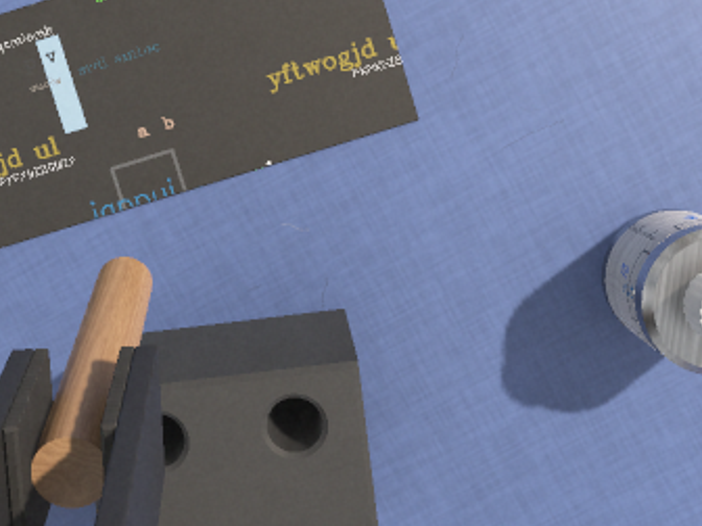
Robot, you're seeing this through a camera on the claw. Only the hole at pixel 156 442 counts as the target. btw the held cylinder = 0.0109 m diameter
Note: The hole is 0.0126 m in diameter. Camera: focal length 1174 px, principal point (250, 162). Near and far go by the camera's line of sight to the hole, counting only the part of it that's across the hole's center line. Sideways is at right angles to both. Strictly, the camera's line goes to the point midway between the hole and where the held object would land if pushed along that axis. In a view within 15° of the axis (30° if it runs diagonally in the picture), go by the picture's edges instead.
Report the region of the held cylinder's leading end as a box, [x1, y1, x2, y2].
[97, 256, 152, 308]
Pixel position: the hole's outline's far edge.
(144, 467)
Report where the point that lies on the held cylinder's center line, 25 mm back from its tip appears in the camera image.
(110, 333)
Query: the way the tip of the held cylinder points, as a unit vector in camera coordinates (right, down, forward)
[0.00, -0.26, 0.97]
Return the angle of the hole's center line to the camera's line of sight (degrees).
19
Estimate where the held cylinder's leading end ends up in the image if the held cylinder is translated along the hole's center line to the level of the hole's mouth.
(141, 258)
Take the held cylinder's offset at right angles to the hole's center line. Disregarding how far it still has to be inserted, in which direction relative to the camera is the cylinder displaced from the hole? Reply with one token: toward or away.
toward
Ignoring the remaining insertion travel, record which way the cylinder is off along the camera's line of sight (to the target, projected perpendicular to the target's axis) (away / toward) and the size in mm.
Toward, 36.7 mm
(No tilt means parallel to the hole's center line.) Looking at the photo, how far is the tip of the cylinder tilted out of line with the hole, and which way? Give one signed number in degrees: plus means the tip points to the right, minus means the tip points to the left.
-6°
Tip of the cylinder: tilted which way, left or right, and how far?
6° to the left
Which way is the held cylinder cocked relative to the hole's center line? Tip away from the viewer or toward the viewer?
Toward
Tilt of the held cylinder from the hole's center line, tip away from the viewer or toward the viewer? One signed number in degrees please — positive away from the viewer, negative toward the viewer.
-9
